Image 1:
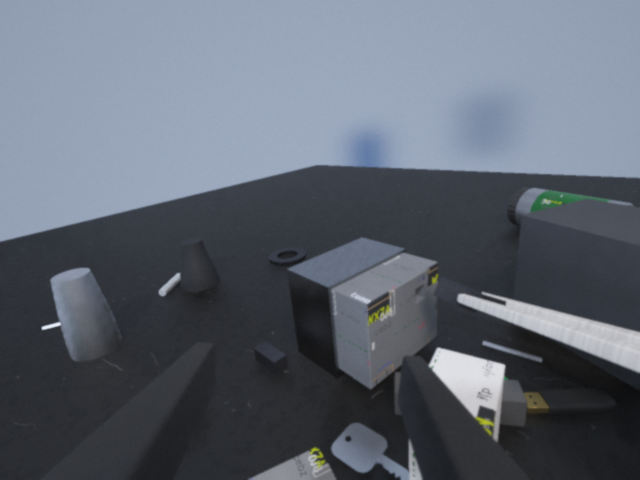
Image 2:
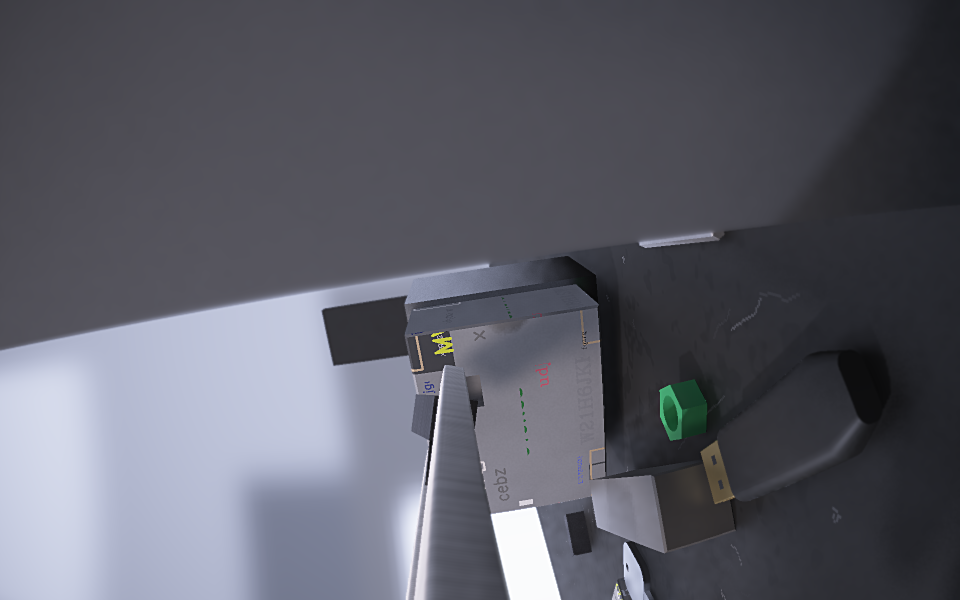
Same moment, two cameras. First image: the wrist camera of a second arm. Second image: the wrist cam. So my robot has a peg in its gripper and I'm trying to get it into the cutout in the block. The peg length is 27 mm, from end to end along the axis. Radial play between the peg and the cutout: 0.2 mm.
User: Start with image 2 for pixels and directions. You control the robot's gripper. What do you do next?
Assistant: Tilt the peg's back end 13.9° left and 25.4° to the far side, pivoting on its tip. Twist it 20.0° counterclockwise, as seen from its back end. Shift the peg 10 mm right and 1 mm to the near side. Then slide it straight in.
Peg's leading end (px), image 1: (436, 285)
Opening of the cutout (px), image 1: (420, 293)
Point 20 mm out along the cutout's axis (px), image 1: (446, 303)
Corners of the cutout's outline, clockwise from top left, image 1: (415, 289), (425, 283), (424, 297), (415, 304)
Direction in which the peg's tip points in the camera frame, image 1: [-0.88, -0.35, 0.32]
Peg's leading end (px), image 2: (431, 415)
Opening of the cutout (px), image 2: (464, 393)
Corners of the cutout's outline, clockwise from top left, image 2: (443, 379), (479, 374), (484, 406), (449, 411)
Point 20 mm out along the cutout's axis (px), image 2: (466, 422)
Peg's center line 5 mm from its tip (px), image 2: (435, 415)
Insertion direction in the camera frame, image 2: [-0.06, -0.25, 0.97]
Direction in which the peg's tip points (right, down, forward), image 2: [-0.30, 0.18, 0.94]
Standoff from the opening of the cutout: 13 mm
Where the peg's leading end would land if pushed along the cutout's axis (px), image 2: (433, 396)
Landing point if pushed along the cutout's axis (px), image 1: (420, 280)
